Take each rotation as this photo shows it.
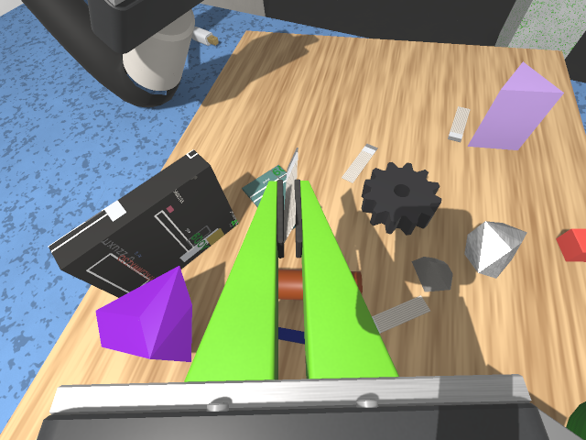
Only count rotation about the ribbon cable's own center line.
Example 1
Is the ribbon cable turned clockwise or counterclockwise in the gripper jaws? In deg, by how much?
22° clockwise
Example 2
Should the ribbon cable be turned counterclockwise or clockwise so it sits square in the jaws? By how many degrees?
22° counterclockwise
